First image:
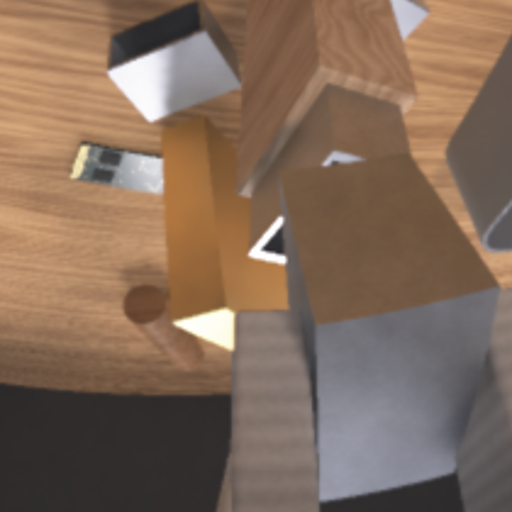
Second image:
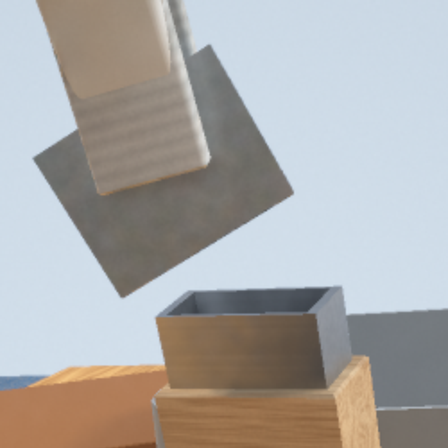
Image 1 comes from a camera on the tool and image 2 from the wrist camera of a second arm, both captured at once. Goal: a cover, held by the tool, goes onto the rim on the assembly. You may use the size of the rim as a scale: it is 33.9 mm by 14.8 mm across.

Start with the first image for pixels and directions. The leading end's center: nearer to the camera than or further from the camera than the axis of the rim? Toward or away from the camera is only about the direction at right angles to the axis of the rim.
Nearer

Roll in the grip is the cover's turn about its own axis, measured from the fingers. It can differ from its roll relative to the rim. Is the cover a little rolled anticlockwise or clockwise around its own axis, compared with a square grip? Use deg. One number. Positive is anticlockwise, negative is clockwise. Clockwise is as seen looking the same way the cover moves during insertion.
5.1

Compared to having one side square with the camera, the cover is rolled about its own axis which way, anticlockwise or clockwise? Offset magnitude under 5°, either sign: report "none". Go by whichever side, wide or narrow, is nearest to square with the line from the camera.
Clockwise

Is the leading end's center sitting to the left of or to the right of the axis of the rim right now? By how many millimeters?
Right, 2.7 mm

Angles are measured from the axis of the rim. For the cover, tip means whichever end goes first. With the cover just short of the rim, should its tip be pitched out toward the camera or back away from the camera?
Out toward the camera

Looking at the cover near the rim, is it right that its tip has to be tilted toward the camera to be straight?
Yes

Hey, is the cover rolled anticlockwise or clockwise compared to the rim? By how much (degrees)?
Anticlockwise, 26.6°
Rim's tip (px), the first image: x=325, y=218
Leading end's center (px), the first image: x=345, y=265
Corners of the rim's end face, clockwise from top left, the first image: x=334, y=150, x=415, y=171, x=318, y=269, x=248, y=255
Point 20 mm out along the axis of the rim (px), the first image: x=331, y=322
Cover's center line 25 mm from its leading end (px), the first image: x=388, y=387
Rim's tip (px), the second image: x=248, y=301
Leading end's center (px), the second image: x=208, y=240
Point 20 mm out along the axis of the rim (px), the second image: x=230, y=200
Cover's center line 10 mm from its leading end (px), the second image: x=180, y=194
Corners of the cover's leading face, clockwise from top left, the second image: x=129, y=282, x=290, y=184, x=295, y=193, x=121, y=299
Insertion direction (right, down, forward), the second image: [0.17, 0.88, 0.45]
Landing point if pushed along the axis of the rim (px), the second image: x=219, y=303
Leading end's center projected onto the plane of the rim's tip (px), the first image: x=340, y=200
